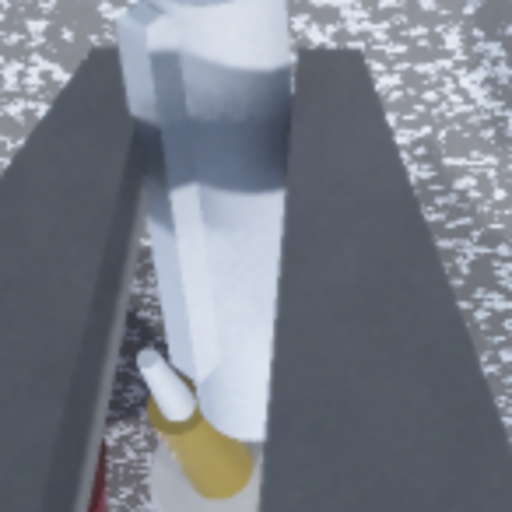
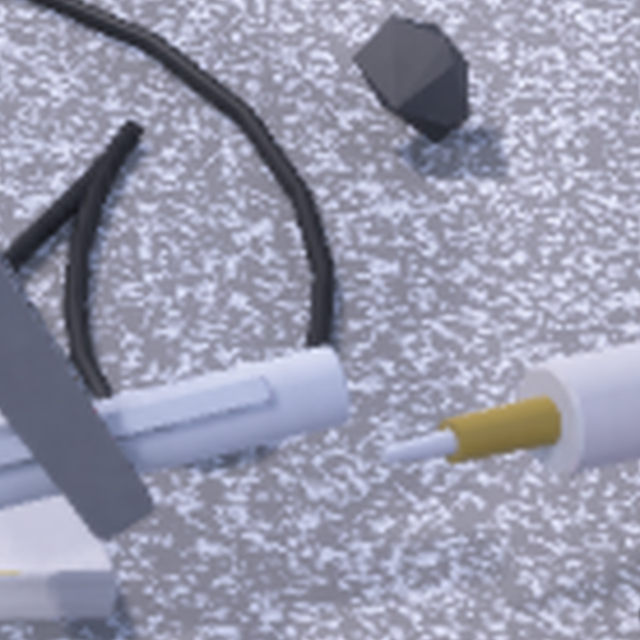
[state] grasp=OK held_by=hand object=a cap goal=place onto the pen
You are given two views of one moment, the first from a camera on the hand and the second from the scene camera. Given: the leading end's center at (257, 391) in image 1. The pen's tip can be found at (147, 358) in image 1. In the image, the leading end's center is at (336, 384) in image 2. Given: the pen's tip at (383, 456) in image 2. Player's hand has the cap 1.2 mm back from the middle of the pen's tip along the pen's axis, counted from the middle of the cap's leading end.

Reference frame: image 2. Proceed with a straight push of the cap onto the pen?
No. Swing the cap's tail end 14° toward the viewer, pivoting on its leading end. Shift the cap 9.4 mm toward the bottom of the picture and 5.2 mm toward the viewer. Then guide it straight on.
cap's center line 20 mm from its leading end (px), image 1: (239, 236)
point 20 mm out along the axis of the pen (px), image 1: (70, 243)
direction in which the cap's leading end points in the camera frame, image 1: [0.03, 0.68, 0.73]
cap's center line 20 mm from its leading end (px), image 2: (177, 423)
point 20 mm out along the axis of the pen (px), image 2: (237, 488)
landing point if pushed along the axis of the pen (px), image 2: (344, 383)
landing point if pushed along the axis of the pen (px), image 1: (261, 398)

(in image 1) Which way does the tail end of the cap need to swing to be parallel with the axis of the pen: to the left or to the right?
left

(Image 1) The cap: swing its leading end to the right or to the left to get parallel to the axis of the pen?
right

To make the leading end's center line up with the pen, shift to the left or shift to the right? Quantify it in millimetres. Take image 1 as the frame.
9.8 mm left

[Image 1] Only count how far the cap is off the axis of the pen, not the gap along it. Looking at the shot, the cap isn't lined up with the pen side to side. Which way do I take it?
Left
